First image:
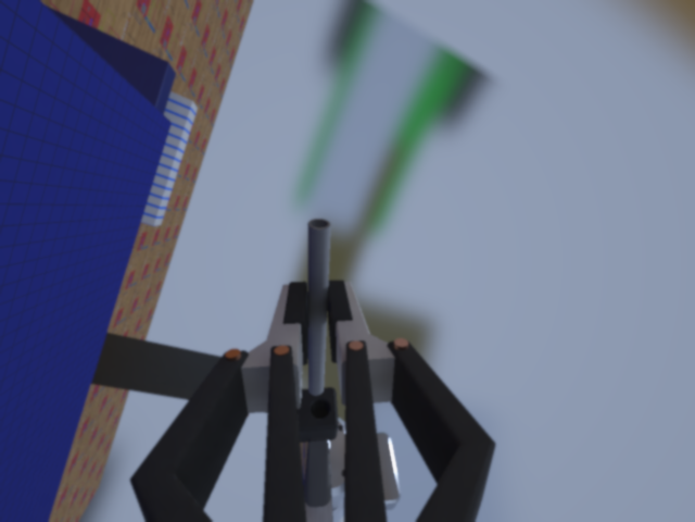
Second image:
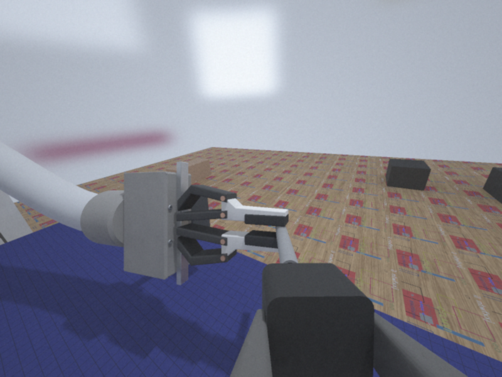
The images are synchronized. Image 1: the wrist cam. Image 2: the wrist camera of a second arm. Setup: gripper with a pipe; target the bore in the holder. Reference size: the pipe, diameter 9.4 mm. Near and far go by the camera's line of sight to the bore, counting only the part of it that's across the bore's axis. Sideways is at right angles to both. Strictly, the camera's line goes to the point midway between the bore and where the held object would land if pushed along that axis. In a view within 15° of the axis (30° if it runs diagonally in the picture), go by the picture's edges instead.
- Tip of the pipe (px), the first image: (316, 388)
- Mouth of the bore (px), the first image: (320, 408)
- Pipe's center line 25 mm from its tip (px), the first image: (316, 362)
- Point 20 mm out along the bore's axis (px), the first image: (320, 393)
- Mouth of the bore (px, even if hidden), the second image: (296, 291)
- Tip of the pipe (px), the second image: (290, 269)
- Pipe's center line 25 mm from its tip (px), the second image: (285, 249)
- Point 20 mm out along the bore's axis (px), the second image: (285, 265)
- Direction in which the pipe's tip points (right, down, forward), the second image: [-0.09, 0.04, -1.00]
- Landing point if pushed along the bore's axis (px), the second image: (303, 298)
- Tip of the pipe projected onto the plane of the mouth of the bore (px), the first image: (315, 404)
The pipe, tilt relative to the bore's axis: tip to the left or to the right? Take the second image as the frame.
Left
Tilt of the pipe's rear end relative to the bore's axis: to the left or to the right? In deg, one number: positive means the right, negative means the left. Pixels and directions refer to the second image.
6
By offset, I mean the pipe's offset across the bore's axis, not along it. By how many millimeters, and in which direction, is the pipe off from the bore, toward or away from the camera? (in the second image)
3.7 mm away from the camera
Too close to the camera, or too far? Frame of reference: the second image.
Too far.
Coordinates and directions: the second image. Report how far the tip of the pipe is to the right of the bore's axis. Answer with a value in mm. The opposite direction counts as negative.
1.4
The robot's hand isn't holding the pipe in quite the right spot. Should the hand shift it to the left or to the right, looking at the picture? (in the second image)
It should shift it to the left.
